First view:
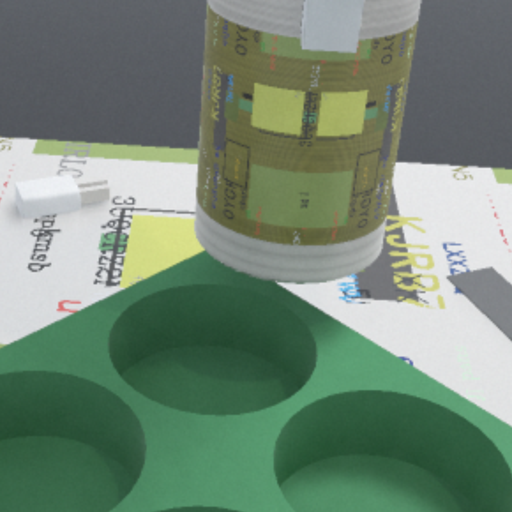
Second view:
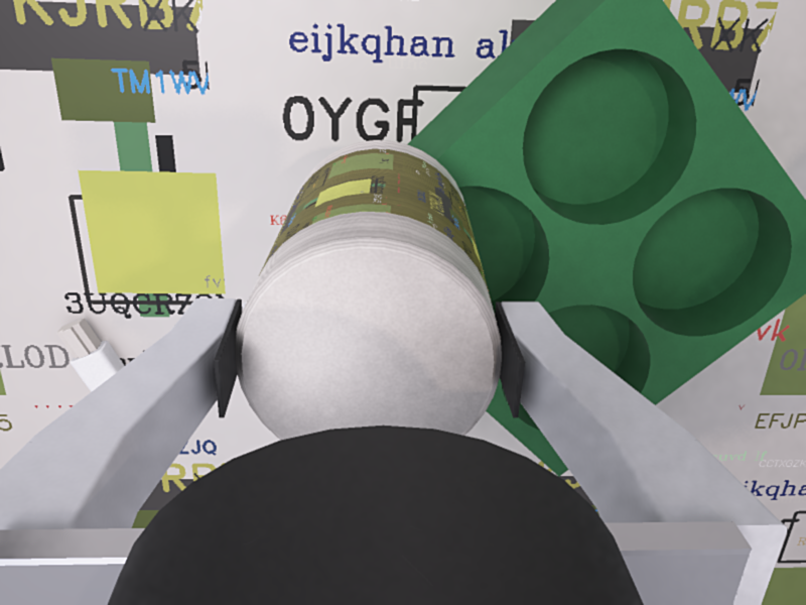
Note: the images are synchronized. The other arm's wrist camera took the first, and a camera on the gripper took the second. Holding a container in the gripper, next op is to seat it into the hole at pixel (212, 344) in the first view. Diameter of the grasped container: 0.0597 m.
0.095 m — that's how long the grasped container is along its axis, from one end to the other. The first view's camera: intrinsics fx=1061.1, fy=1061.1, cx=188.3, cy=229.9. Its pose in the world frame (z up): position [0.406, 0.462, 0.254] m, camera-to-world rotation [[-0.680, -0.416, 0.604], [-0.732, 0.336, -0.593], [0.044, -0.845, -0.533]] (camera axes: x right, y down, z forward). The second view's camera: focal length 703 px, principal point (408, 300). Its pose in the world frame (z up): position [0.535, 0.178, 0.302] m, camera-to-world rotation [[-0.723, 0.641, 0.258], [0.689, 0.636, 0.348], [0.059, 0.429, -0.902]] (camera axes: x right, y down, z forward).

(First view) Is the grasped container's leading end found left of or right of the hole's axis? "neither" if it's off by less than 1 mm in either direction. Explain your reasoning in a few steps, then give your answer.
Leading end at (287, 237), hole at (212, 344)
Gap along the axis ≈ 17.9 mm
Pushed straight in, it lands at (282, 283)
Its miss has a component of 63.5 px right
Scale that way ≈ 3.19 px/mm
Offset = 63.5 / 3.19 = 19.9 mm
Answer: Right

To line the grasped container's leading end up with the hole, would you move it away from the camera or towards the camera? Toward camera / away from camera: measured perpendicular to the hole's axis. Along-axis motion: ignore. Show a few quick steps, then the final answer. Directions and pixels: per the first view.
The first view: leading end at (287, 237), hole at (212, 344)
The second view: leading end at (380, 226), hole at (468, 265)
Let g be the gap along the axis, d the offset away from the first view's camera, and s the offset to the right in the first view
s ≈ 19.9 mm
In the first view it looks 35.5 mm out along the axis: 0.79 g + 0.62 d - 0.02 s = 35.5
In the second view it looks -23.7 mm across the axis (right is positive): -0.91 d + 0.43 s = -23.7
Solving: g = 17.6 mm, d = 35.4 mm
Answer: Towards

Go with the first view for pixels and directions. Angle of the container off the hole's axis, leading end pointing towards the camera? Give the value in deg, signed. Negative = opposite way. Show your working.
If it were straight, the container would be seen about 58° from end-on
It's seen about 61° from end-on
Its back end leans 61 - 58 = 3° away from the camera, so its leading end points towards the camera
Answer: +3
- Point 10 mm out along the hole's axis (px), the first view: (214, 317)
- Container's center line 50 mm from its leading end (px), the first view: (303, 90)
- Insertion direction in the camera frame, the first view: [-0.04, 0.85, 0.53]
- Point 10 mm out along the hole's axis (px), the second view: (471, 276)
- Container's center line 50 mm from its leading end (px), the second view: (375, 285)
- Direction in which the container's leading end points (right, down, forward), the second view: [-0.01, -0.43, 0.90]
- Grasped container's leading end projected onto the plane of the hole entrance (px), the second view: (379, 209)

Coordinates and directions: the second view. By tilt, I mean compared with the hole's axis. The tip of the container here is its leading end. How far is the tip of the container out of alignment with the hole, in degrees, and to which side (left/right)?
3 degrees, right

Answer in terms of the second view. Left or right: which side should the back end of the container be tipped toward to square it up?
Right

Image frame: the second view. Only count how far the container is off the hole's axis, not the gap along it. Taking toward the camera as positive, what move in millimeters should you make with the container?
-29.9 mm

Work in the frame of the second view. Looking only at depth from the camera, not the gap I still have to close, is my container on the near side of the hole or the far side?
It's on the near side.
